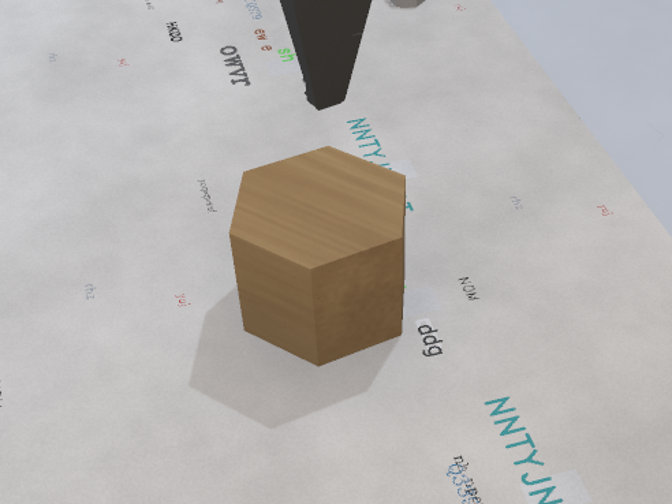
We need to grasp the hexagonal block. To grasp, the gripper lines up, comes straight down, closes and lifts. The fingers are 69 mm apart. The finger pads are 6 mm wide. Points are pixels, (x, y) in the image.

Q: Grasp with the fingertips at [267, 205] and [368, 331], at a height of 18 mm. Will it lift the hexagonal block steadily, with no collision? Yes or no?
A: Yes
